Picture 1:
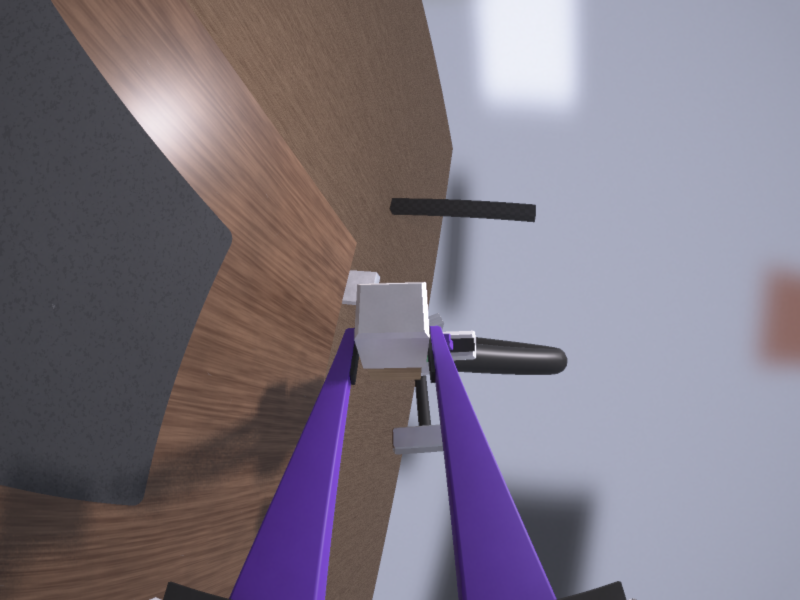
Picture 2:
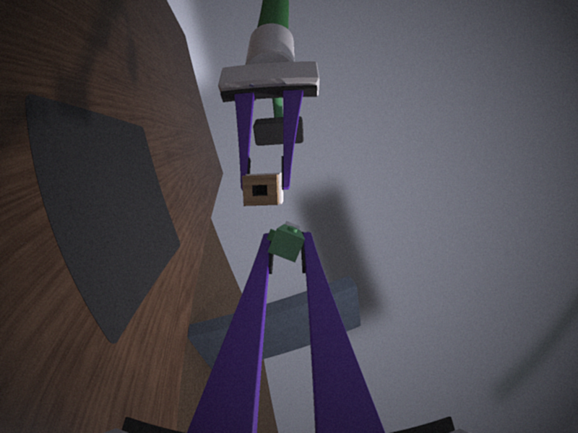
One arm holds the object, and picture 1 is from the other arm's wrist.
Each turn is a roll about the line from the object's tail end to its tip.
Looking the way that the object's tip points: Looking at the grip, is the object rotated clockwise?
yes
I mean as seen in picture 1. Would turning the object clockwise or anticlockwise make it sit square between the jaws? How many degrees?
clockwise, 23.0 degrees
